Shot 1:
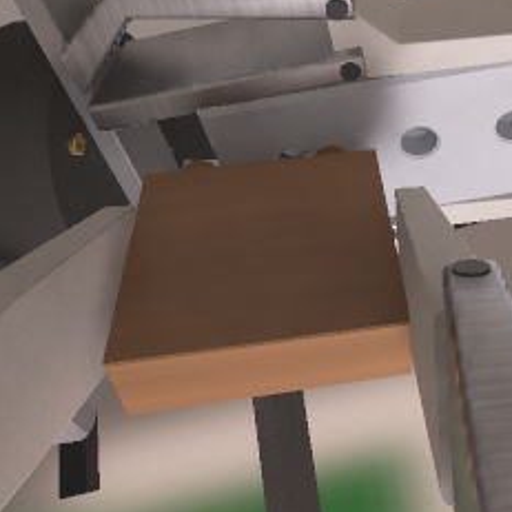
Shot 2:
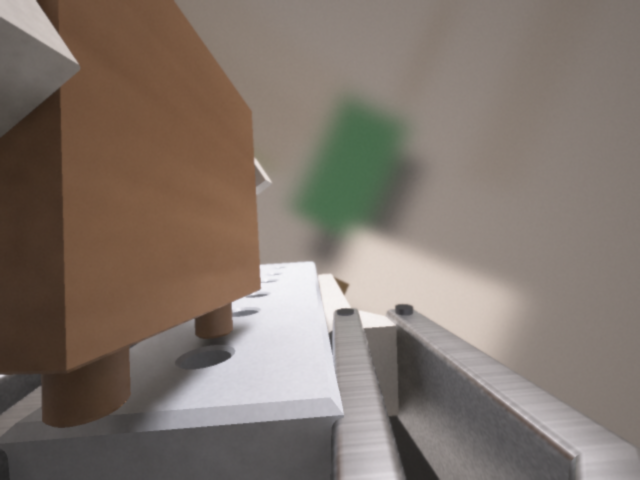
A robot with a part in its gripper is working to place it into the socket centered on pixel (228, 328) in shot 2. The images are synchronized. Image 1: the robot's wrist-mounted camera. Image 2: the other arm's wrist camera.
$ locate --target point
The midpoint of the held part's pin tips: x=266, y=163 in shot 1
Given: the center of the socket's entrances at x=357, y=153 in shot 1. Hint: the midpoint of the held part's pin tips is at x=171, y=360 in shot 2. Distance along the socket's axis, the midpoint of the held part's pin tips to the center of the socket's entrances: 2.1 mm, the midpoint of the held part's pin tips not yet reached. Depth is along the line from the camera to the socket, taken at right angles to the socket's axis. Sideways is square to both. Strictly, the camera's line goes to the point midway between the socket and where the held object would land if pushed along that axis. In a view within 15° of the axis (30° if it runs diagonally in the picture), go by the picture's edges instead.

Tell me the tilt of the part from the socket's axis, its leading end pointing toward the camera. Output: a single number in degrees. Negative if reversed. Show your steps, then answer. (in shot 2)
If it were straight, the part would be seen about 70° from end-on
It's seen about 74° from end-on
Its rear end leans 74 - 70 = 4° away from the camera, so its leading end points toward the camera
Answer: +4
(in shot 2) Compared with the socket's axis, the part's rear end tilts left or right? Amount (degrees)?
Right, 1°
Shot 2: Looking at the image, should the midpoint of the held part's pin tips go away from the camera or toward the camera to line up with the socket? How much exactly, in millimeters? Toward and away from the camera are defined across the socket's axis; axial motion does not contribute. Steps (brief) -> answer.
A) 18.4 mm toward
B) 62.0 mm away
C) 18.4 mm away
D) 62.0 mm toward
Shot 2: leading end at x=171, y=360, socket at x=228, y=328
Shot 1: leading end at x=266, y=163, socket at x=357, y=153
Let g be the gap along the axis, d the offset away from shot 2's camera, and s the offset to the right in shot 2
s ≈ -10.6 mm
In shot 2 it looks -3.6 mm out along the axis: 0.96 g + 0.29 d + 0.02 s = -3.6
In shot 1 it looks -21.3 mm across the axis (right is positive): 0.88 d + 0.48 s = -21.3
Solving: g = 2.0 mm, d = -18.4 mm
Answer: C
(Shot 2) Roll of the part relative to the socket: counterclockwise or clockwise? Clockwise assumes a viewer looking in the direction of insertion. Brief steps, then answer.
Across its leading end, its midline runs from x=150, y=361 to x=193, y=359
Matched to the socket, that would run from x=148, y=362 to x=194, y=358
So it's rolled about 8° clockwise
Answer: Clockwise
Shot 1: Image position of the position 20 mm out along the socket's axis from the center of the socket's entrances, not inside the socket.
x=360, y=214
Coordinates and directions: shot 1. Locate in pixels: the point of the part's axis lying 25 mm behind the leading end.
x=266, y=243
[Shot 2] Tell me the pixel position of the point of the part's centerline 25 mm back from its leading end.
x=165, y=209
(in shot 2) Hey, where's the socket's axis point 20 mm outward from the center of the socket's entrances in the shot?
x=222, y=245
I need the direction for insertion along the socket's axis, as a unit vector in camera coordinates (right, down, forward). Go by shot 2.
[0.06, 1.00, 0.03]
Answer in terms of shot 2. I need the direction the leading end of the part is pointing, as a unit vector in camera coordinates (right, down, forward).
[0.06, 1.00, -0.05]
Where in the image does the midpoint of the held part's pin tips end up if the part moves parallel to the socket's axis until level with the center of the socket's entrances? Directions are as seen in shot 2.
x=172, y=372
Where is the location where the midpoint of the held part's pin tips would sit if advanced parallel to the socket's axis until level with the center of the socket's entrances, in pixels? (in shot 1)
x=267, y=157
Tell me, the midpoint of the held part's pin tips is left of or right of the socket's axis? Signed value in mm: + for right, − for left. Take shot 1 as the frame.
-21.3
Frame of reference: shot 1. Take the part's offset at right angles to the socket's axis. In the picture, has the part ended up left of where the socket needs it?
Yes
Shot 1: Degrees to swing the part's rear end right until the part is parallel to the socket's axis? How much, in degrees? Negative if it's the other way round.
-4
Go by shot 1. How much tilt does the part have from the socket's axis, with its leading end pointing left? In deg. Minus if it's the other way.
+4
